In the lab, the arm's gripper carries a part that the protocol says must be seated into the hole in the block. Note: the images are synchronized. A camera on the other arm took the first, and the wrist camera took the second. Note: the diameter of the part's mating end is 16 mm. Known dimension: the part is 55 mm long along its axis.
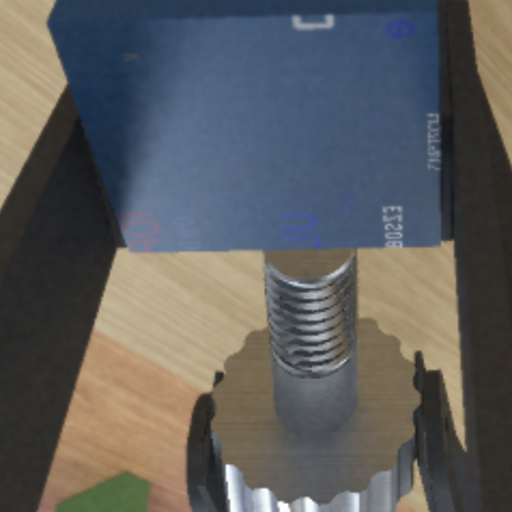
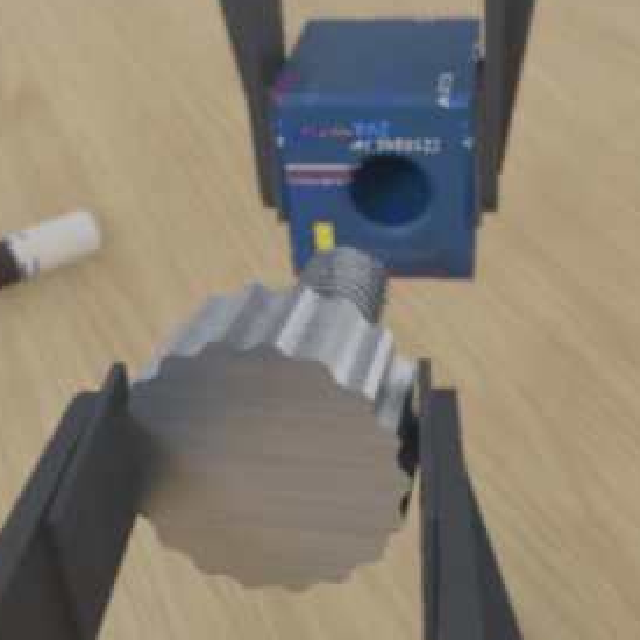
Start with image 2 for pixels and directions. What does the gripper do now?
Tilt the part's rear end 5 degrees to the right and 9 degrees away from the viewer, pivoting on its tip. Move the part 3.8 mm to the right and 1.7 mm toward the viewer. Then guide it straight in.
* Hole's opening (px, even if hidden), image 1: (318, 124)
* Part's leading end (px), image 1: (309, 243)
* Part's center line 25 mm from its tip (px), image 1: (314, 345)
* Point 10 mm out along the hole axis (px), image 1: (323, 168)
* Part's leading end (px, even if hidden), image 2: (346, 285)
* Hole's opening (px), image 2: (388, 195)
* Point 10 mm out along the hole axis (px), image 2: (382, 221)
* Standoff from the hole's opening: 30.4 mm
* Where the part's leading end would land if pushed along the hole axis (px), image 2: (368, 198)
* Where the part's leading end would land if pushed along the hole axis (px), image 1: (290, 121)
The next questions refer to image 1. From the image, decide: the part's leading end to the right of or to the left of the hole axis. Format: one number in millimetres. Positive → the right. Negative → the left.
-3.9
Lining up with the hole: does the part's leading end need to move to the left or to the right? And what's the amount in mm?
Right, 3.9 mm
